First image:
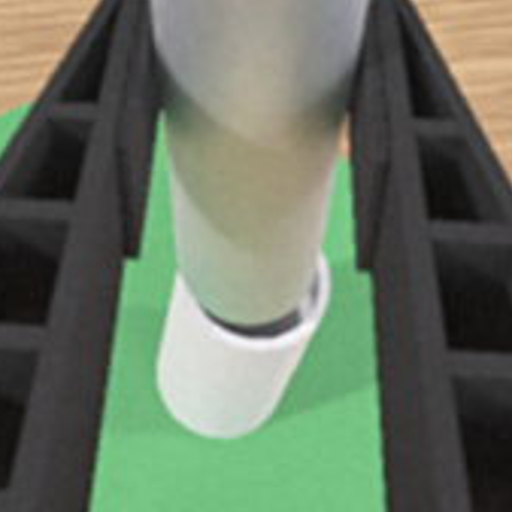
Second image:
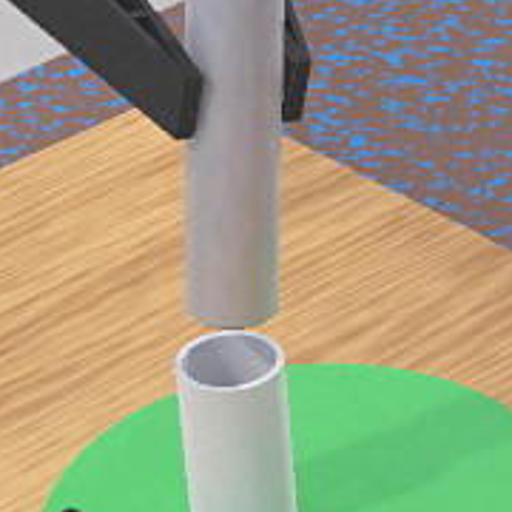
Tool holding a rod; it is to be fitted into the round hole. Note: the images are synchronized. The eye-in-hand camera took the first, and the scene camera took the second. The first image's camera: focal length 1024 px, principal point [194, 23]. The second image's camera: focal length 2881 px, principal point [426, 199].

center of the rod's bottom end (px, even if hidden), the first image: [247, 258]
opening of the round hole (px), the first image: [254, 275]
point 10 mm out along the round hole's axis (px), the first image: [264, 248]
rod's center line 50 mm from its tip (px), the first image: [254, 91]
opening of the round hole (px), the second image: [229, 360]
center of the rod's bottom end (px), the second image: [231, 311]
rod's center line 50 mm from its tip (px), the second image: [233, 111]
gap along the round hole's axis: 11 mm
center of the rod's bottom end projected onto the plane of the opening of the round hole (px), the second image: [235, 351]
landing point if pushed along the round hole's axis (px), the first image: [237, 287]
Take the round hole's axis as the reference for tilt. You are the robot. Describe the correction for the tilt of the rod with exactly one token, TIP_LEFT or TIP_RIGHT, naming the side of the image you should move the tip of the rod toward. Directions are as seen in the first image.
TIP_LEFT
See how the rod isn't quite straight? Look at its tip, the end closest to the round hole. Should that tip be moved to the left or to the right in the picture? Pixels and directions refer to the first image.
Left
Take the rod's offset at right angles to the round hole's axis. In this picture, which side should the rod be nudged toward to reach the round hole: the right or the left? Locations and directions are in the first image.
It should be nudged toward the right.
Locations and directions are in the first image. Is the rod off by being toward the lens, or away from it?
Toward the lens, 3 mm.
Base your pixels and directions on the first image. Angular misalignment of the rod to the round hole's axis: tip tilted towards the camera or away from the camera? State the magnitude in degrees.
away, 6°
